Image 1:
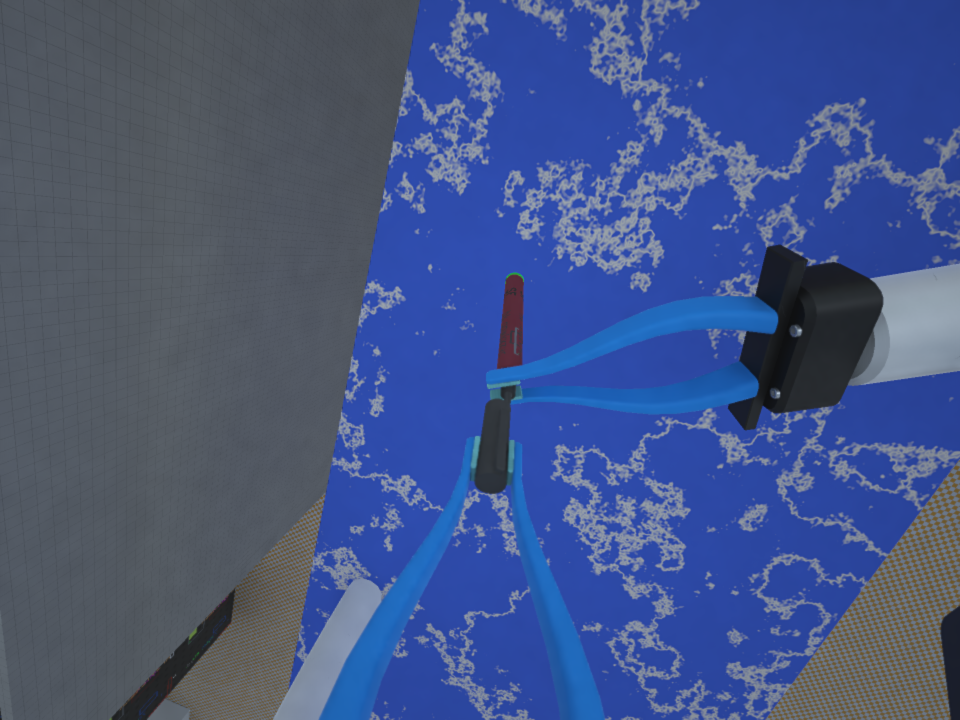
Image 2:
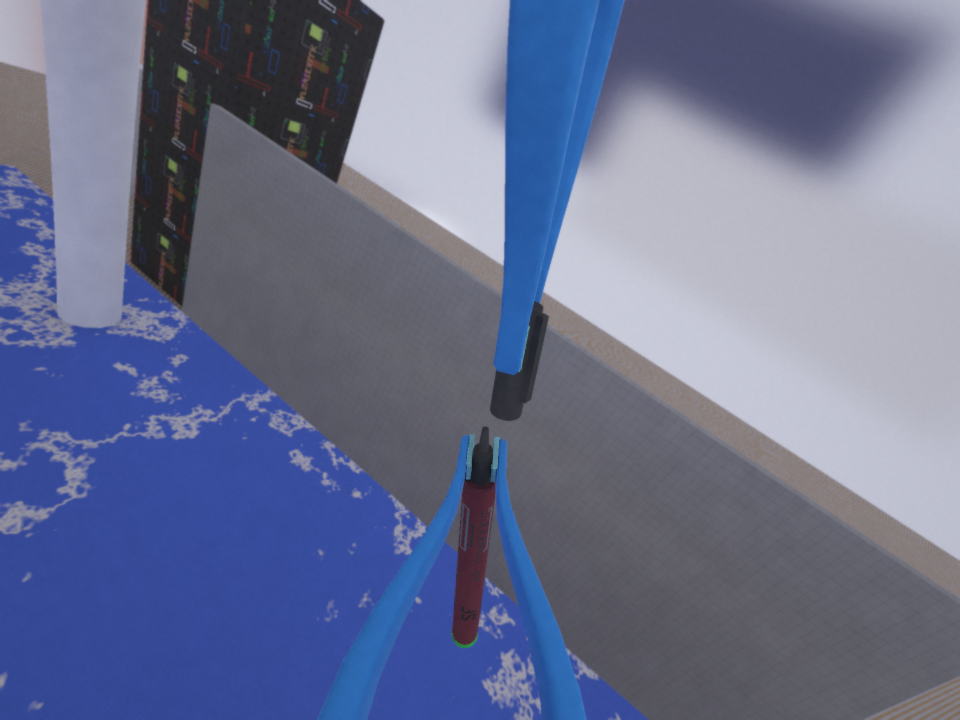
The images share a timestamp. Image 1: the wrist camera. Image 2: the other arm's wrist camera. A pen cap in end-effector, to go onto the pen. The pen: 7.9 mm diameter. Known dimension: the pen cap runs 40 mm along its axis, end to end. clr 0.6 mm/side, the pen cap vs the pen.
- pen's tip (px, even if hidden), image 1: (507,408)
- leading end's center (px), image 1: (497,408)
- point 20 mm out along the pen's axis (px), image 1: (505,441)
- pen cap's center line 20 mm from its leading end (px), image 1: (494,441)
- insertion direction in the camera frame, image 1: [0.10, -0.60, 0.80]
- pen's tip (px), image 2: (485,428)
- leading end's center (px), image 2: (505,411)
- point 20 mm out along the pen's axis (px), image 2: (490,380)
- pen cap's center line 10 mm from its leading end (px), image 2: (509,387)
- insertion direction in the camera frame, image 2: [-0.07, 0.88, 0.47]
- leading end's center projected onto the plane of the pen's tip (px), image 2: (503,425)
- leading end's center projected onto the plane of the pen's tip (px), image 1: (498,398)
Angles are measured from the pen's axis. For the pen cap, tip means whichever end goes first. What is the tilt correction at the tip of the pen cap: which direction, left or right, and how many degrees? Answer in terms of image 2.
Right, 3°
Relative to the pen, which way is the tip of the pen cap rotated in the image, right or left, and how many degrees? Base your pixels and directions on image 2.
Left, 3 degrees
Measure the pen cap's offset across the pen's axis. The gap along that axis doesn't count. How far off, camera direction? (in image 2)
3 mm too far from the camera.
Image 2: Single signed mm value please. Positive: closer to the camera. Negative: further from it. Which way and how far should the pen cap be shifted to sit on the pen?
3
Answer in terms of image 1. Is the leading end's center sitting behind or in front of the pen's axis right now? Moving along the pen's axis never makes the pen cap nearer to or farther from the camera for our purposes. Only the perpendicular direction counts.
in front
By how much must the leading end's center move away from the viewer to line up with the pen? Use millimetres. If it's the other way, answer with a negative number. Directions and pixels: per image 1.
6
